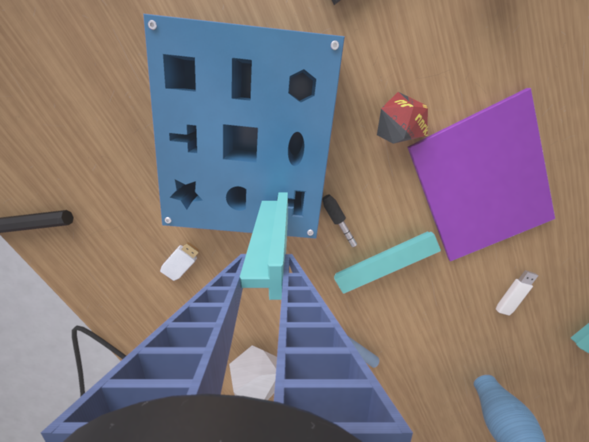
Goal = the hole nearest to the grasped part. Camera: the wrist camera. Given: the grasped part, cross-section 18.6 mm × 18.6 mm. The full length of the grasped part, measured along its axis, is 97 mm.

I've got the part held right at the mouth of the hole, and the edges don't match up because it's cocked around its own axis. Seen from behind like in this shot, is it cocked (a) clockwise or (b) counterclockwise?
b
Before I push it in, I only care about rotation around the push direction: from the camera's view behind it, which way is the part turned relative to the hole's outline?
Counterclockwise
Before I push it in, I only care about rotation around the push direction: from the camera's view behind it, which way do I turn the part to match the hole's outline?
Clockwise
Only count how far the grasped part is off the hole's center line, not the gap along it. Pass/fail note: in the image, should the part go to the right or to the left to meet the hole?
To the right
